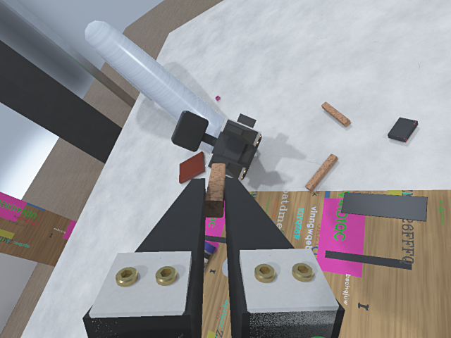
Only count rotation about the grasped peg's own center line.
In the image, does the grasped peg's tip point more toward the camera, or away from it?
away
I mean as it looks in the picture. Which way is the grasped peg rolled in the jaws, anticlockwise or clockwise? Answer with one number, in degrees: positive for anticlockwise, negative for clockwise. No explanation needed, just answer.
0
